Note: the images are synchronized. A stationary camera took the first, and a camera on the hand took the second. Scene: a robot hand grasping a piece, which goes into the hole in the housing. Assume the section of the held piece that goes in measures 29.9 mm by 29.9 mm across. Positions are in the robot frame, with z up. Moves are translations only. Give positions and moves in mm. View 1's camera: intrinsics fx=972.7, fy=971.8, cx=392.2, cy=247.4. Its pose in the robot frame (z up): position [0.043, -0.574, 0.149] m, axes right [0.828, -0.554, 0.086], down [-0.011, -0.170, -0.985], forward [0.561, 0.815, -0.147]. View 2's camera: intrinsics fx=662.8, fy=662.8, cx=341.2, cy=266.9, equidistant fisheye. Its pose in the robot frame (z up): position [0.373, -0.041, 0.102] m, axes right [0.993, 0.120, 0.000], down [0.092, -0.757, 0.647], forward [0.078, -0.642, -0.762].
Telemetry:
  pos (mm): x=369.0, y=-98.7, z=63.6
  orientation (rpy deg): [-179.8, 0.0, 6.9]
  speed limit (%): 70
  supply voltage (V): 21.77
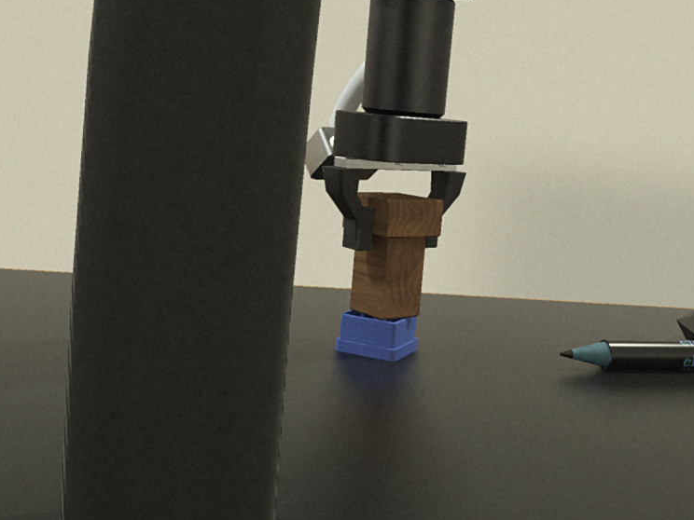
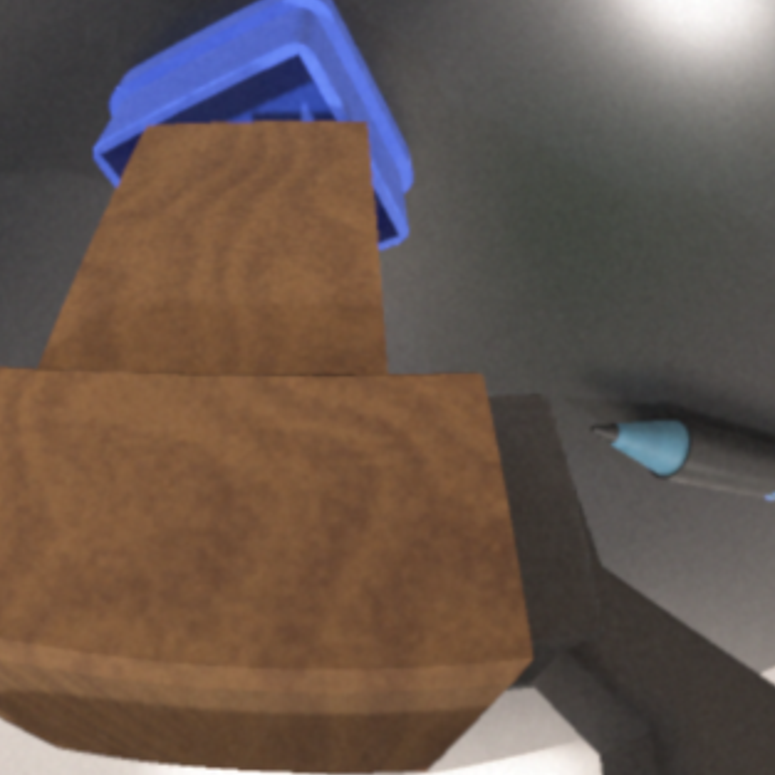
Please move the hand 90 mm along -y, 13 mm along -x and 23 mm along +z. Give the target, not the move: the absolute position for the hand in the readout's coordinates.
x=356.0, y=-188.7, z=86.6
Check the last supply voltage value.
21.77 V
